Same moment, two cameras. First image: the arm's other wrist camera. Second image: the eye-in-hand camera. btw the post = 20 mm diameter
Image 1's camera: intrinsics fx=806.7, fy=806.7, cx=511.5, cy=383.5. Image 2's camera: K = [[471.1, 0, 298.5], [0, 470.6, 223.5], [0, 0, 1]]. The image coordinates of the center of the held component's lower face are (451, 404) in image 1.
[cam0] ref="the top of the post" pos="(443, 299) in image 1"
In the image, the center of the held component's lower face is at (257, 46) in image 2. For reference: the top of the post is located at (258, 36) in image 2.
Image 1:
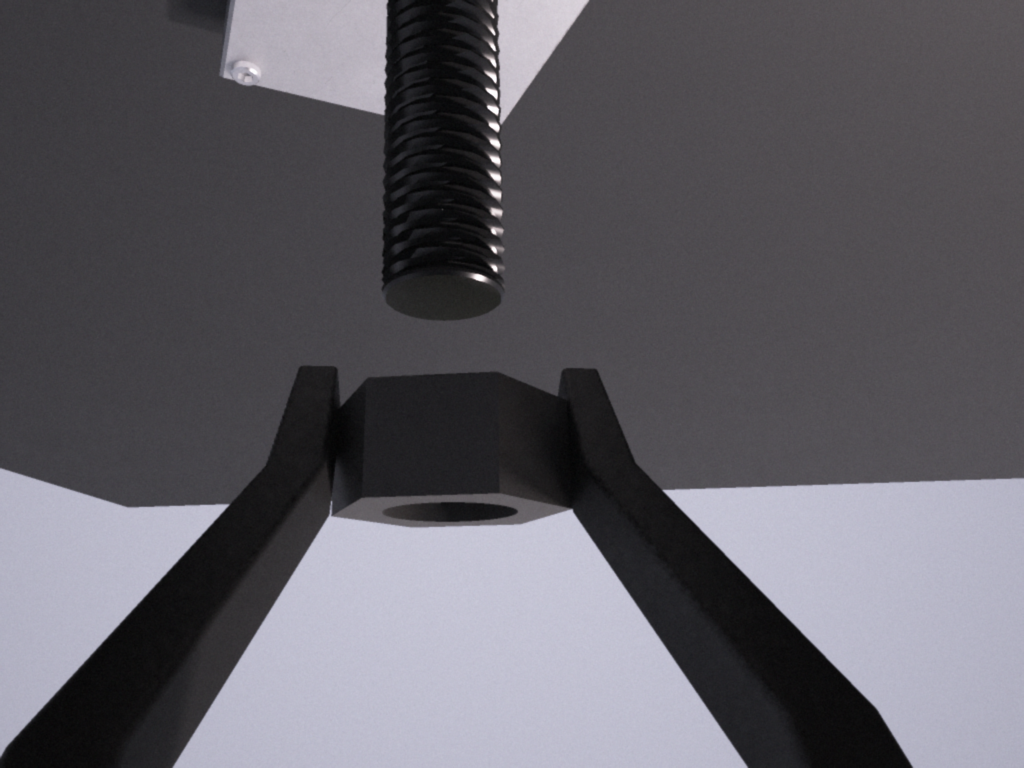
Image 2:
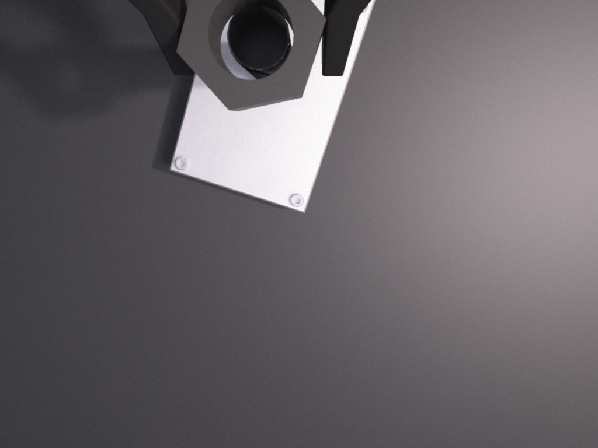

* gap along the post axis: 15.8 mm
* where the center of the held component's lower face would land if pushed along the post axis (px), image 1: (450, 311)
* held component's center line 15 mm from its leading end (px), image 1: (450, 499)
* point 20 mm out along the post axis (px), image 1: (444, 422)
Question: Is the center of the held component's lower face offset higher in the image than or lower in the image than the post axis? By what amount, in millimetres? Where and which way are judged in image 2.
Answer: lower, 5.0 mm
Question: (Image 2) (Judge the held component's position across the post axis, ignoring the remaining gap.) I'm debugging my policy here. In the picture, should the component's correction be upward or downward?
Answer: Upward
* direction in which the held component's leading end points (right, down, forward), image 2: [0.02, -0.22, 0.98]
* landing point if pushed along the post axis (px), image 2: (262, 53)
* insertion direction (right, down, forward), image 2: [0.00, -0.22, 0.98]
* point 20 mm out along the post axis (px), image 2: (251, 23)
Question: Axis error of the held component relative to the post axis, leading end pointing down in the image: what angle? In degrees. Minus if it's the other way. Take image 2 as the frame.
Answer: 0
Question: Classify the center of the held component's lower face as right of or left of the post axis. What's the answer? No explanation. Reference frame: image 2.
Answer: right
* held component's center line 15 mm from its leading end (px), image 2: (251, 36)
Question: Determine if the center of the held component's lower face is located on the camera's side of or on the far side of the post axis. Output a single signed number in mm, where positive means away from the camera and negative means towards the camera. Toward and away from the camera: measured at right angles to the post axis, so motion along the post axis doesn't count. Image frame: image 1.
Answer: 5.0
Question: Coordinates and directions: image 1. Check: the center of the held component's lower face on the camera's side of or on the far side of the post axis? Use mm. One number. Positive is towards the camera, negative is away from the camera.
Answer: -5.0
